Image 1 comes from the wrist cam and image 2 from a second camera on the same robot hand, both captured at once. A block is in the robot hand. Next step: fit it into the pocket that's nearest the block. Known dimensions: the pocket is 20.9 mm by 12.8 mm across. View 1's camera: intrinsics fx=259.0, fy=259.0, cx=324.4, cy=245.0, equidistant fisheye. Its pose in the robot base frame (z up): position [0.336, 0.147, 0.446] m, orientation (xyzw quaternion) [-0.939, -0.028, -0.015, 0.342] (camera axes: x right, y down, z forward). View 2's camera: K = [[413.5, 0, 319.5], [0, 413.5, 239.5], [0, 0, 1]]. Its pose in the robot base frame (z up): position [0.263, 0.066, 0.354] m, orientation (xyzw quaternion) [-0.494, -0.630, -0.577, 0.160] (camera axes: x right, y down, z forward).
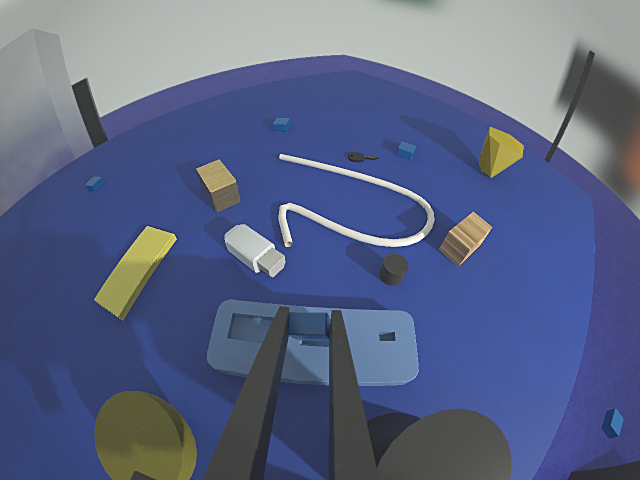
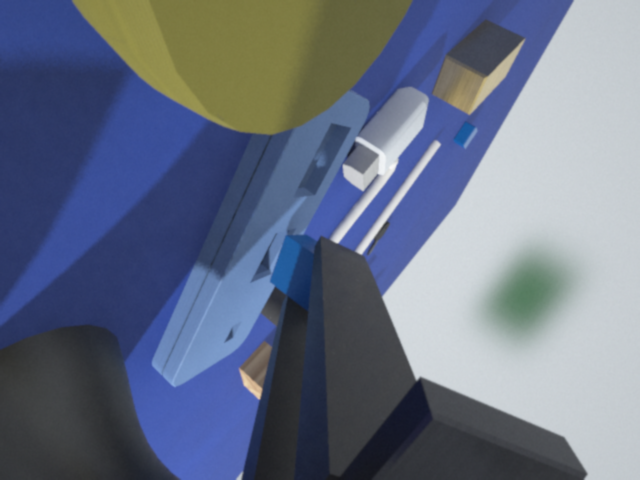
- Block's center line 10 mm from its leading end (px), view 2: (304, 269)
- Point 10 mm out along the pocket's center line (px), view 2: (292, 270)
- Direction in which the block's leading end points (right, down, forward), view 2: [-0.72, -0.45, 0.53]
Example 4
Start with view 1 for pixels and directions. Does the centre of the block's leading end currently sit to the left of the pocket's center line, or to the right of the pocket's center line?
Left
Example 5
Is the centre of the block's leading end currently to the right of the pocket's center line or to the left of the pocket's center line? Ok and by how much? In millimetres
Left, 3.0 mm
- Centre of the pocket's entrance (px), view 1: (319, 334)
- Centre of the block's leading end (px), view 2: (286, 256)
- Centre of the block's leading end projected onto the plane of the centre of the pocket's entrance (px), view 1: (314, 334)
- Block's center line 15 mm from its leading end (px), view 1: (310, 326)
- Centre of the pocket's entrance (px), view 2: (273, 255)
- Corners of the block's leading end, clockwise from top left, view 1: (300, 322), (330, 322), (330, 339), (299, 339)
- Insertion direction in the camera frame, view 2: [-0.77, -0.57, 0.28]
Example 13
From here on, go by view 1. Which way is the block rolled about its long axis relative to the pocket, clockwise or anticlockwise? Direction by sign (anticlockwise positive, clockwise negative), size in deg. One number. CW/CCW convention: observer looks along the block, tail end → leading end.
0.0
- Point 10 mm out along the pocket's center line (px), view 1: (320, 328)
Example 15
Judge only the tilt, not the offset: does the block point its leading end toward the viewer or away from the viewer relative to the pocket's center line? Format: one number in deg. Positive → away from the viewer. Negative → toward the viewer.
12.9
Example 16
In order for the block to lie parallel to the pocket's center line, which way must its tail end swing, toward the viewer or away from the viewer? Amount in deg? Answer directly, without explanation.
Away, 12.9°
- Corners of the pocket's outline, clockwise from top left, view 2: (276, 236), (292, 231), (271, 272), (253, 279)
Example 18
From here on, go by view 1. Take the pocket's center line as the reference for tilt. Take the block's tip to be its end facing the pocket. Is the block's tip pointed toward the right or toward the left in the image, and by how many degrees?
Toward the right, 9.3°
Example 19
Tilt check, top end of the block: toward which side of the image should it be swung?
Right
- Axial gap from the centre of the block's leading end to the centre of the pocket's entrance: 5.3 mm
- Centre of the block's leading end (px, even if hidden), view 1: (314, 330)
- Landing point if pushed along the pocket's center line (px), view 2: (276, 249)
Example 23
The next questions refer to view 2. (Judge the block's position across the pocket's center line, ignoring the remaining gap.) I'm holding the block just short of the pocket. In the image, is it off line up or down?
up
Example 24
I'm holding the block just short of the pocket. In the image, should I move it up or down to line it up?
down
